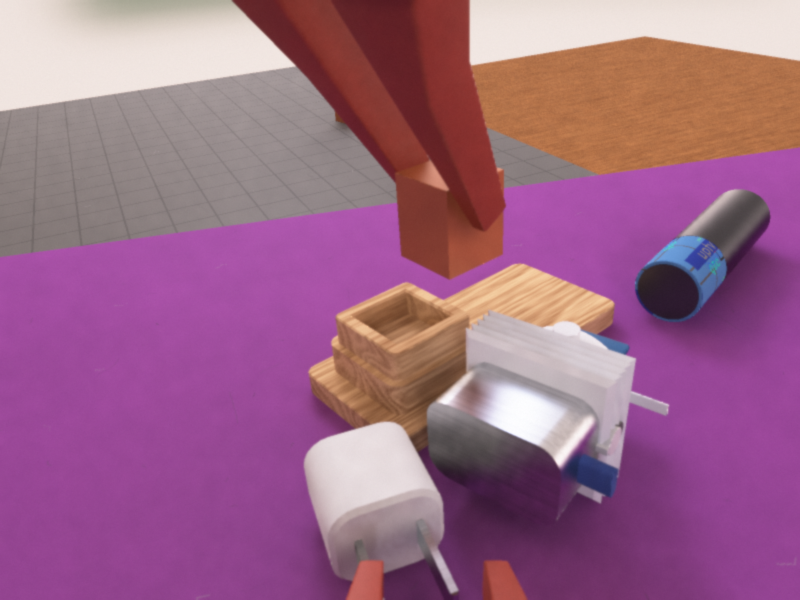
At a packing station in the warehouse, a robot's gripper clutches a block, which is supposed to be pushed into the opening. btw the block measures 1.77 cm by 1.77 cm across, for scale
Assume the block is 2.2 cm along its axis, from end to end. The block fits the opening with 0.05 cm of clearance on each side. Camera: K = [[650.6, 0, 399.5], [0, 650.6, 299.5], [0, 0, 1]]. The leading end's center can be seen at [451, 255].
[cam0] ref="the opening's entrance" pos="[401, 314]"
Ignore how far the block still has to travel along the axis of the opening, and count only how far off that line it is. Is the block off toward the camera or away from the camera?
toward the camera
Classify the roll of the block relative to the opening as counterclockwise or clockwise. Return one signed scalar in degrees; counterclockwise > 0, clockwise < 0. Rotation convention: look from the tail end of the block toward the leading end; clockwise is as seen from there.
-1
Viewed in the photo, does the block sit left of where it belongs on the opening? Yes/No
No
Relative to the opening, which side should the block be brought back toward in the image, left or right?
Left
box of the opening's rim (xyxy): [352, 290, 451, 342]
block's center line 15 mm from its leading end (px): [449, 198]
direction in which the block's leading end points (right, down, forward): [0.07, 0.86, 0.51]
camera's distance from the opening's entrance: 17.4 cm
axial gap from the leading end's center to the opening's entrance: 18.8 mm
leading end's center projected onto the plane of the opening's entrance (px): [453, 320]
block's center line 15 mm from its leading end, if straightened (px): [450, 198]
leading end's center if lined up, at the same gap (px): [397, 251]
